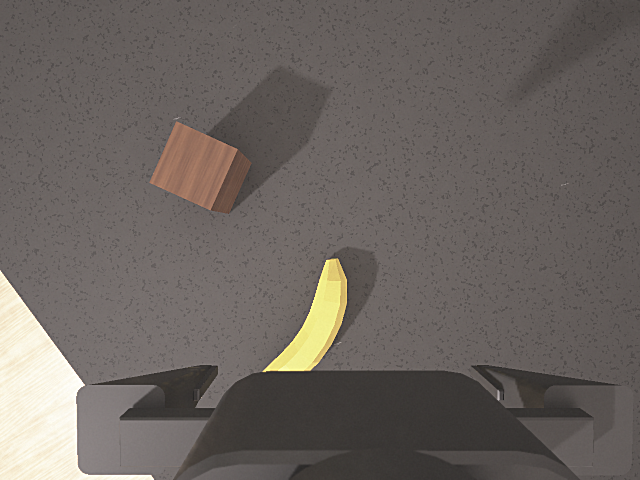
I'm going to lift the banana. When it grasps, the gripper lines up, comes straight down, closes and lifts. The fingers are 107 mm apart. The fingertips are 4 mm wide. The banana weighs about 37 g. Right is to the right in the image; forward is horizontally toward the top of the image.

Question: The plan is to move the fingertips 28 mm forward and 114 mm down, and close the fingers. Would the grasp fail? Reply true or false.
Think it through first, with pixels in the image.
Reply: Open fingertips: (263, 271) and (403, 271)
Their height above the table: 10 mm
Way in: clear.
The fingers overlap it by 5 mm from their tips.
They meet a corner or a slope.
That's too steep for friction to hold.
Answer: true

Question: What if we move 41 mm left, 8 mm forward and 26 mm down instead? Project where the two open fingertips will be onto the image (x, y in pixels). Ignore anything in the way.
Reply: (153, 331) and (366, 331)

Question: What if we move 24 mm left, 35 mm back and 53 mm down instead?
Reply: (206, 390) and (388, 390)

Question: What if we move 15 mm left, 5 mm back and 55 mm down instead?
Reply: (220, 338) and (401, 338)

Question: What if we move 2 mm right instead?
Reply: (223, 370) and (475, 370)
